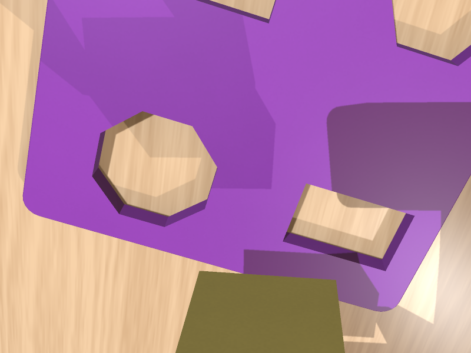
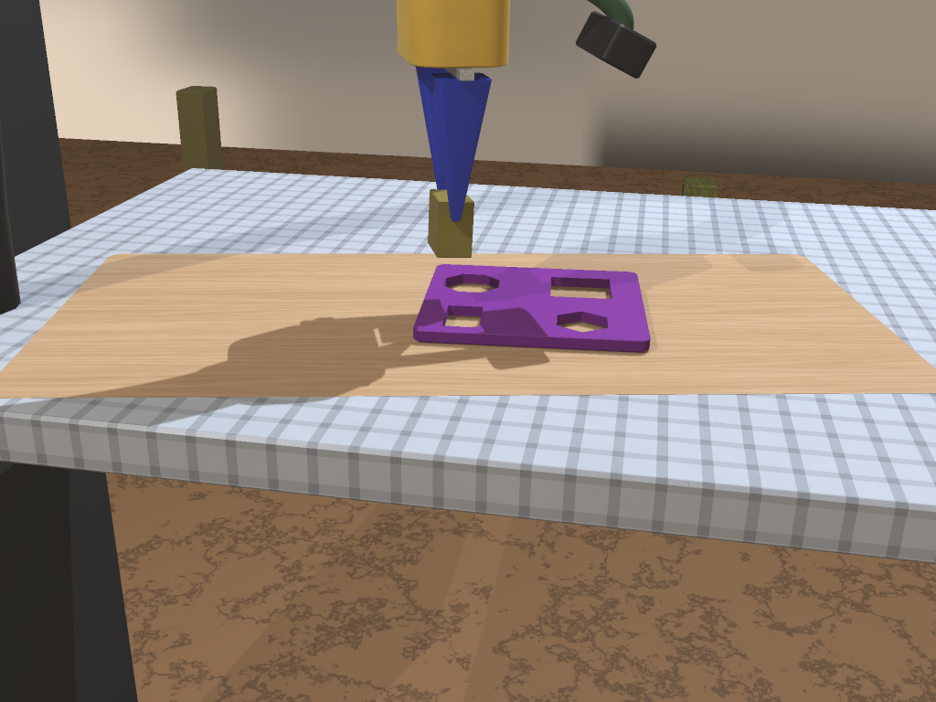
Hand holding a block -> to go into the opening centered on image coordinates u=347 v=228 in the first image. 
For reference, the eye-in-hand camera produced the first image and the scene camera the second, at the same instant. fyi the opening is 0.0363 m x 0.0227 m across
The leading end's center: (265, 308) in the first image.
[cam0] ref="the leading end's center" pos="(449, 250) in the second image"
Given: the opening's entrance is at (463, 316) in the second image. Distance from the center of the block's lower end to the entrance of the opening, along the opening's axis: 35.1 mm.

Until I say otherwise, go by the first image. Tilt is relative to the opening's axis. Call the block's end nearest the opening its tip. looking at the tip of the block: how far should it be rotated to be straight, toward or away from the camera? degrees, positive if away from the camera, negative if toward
-3°
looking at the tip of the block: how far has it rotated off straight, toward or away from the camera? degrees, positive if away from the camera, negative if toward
+3°
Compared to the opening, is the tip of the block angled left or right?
Right.
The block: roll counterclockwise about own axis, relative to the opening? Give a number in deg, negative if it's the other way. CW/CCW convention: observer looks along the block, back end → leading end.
+16
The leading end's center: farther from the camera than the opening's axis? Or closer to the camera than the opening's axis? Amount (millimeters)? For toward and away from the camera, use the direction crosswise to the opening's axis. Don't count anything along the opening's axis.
0.7 mm farther
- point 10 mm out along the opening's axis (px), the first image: (351, 246)
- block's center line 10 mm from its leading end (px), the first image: (263, 332)
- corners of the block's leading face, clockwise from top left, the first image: (202, 271), (333, 280), (326, 343), (203, 333)
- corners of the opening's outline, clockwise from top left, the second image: (448, 305), (483, 306), (478, 327), (441, 325)
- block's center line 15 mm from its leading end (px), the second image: (450, 227)
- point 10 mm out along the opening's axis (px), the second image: (463, 301)
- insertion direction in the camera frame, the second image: [-0.01, 0.92, 0.39]
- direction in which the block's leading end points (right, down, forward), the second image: [-0.05, 0.94, 0.35]
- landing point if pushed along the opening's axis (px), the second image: (448, 302)
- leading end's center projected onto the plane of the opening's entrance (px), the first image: (267, 237)
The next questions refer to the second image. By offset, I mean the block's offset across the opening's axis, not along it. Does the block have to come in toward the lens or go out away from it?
in
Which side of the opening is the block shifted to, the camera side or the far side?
The far side, 24.4 mm.
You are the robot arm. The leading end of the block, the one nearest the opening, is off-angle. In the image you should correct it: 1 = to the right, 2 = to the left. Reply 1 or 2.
1
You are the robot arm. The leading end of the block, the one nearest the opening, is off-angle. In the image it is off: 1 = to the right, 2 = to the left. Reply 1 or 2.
2
